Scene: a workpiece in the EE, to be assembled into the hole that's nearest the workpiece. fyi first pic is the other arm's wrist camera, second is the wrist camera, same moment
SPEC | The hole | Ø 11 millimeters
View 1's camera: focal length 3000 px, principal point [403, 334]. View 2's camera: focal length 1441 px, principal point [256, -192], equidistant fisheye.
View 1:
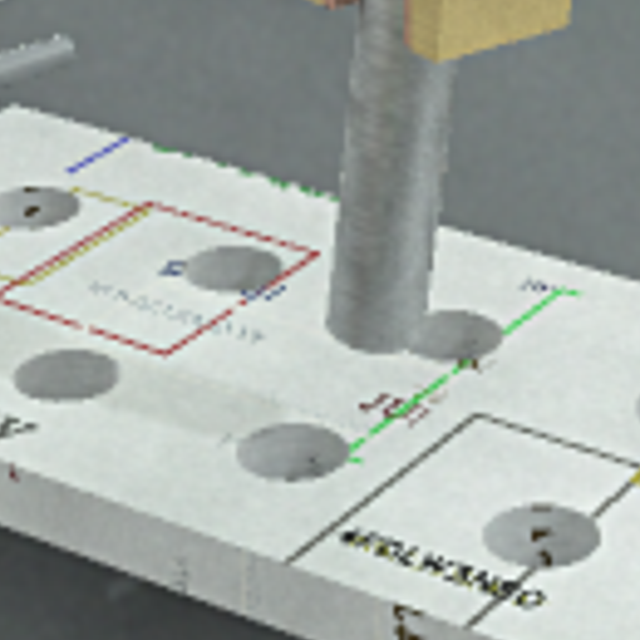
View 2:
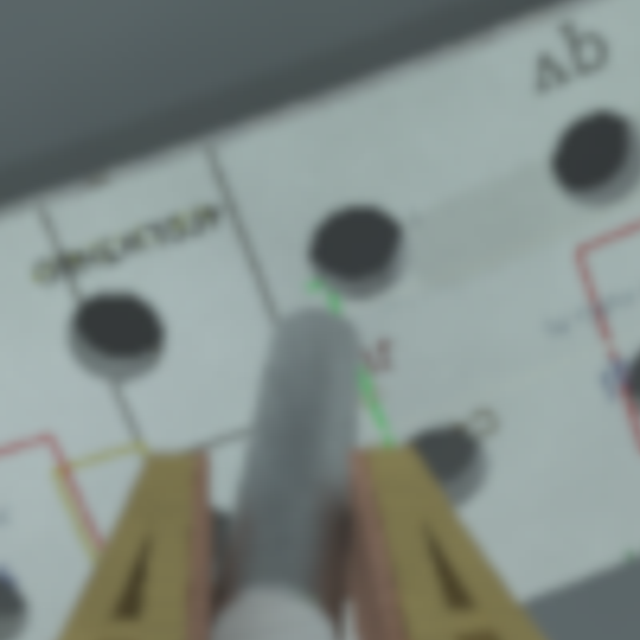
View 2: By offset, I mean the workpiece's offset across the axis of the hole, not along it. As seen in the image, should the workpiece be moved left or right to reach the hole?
Right

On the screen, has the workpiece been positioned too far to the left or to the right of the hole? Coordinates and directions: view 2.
It has been positioned too far to the left.

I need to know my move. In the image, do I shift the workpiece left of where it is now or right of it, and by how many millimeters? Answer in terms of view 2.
Right of it, 6.5 mm

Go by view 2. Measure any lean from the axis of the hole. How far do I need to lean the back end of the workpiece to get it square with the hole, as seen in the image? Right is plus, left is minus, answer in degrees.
7°

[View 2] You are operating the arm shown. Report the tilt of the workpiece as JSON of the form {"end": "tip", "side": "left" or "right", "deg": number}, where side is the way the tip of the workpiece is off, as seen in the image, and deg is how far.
{"end": "tip", "side": "right", "deg": 7}

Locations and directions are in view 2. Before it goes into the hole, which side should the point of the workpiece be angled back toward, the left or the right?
It should be angled back toward the left.

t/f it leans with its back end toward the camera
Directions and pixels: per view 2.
false

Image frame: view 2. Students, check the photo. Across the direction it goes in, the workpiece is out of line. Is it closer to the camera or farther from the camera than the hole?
Farther

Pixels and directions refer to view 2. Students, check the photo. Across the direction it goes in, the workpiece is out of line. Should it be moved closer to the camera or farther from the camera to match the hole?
Closer
